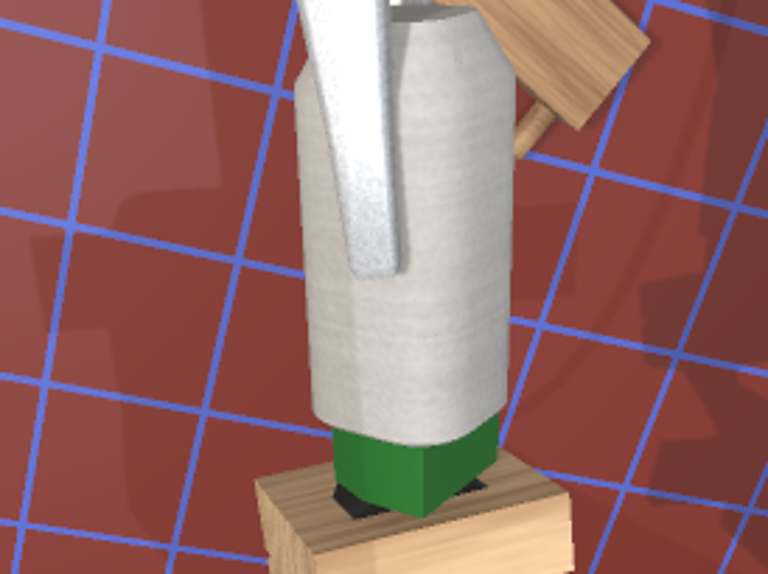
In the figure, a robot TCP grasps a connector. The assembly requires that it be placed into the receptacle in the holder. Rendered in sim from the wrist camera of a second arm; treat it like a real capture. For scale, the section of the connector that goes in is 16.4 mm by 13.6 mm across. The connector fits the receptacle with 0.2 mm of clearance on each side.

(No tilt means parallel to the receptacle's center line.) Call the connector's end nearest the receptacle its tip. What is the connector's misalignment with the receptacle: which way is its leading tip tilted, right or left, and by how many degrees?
Left, 5 degrees
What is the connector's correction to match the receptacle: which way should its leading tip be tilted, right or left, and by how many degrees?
Right, 5 degrees
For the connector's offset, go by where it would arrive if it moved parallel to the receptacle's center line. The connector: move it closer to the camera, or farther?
Farther
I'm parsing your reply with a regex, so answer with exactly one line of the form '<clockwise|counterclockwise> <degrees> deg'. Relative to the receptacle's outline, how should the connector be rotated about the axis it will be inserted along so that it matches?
clockwise 36 deg
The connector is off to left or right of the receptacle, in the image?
Right
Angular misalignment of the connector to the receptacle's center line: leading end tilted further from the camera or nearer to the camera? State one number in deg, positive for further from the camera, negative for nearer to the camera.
7
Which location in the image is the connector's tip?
[411, 475]
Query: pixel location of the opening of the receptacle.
[401, 485]
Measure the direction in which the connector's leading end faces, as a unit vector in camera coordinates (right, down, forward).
[0.05, 0.87, 0.50]
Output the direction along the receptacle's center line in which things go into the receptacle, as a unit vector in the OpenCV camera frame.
[0.13, 0.91, 0.38]
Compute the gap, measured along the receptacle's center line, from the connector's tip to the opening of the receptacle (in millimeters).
2.4 mm
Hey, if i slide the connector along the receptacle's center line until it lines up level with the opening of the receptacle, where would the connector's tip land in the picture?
[413, 494]
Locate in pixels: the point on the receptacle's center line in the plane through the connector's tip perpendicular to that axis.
[399, 466]
